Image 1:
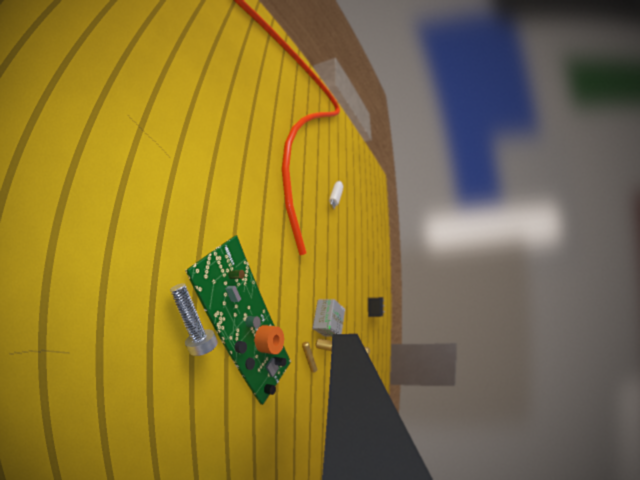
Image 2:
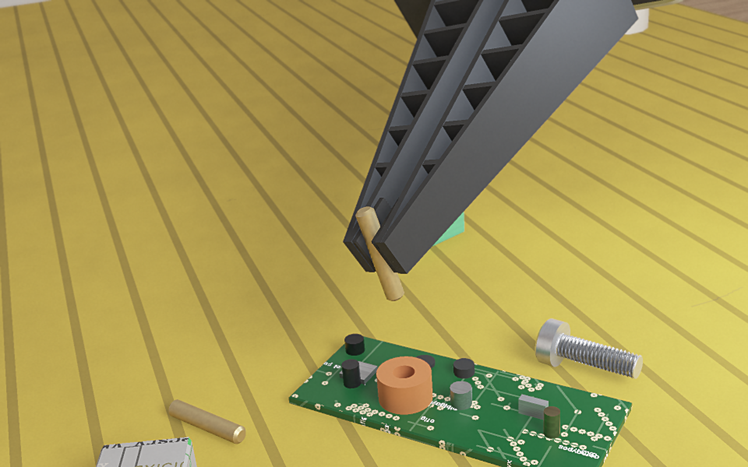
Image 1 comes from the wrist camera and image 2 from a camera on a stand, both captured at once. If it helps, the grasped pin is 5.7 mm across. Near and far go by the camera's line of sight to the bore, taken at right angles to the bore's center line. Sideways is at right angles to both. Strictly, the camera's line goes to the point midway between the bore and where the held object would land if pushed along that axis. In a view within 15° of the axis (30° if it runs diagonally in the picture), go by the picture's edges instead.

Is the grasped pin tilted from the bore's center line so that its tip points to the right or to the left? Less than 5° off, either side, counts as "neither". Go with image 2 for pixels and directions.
Right
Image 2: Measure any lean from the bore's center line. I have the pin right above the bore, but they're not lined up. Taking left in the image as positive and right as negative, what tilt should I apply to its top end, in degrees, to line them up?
-14.3°
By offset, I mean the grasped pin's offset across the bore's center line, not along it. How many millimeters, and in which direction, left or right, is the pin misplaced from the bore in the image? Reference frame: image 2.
0.6 mm, left
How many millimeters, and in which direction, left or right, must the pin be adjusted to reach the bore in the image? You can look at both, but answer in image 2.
0.6 mm, right
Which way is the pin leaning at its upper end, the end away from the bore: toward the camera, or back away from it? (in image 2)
Back away from it
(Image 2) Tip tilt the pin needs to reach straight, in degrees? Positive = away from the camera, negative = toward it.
+3.9°
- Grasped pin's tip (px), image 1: (316,343)
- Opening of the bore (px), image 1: (276,340)
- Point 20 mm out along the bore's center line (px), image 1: (304,343)
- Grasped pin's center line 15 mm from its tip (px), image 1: (342,348)
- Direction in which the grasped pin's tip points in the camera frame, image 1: [-0.95, -0.10, 0.31]
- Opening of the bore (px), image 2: (403,371)
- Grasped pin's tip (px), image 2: (396,297)
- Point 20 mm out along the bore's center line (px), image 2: (399,317)
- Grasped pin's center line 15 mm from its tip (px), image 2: (380,254)
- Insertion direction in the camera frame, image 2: [0.08, 0.90, 0.44]
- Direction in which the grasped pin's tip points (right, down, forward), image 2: [0.32, 0.88, 0.36]
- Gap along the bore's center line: 27.1 mm
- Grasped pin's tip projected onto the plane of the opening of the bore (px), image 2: (401,373)
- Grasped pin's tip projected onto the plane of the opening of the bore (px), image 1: (277,339)
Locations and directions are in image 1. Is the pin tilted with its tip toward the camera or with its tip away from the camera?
It's tilted 13.0° with its tip toward the camera.
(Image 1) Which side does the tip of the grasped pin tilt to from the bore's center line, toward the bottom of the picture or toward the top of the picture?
Up
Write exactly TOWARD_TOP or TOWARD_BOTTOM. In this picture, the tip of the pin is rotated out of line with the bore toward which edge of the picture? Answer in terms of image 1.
TOWARD_TOP
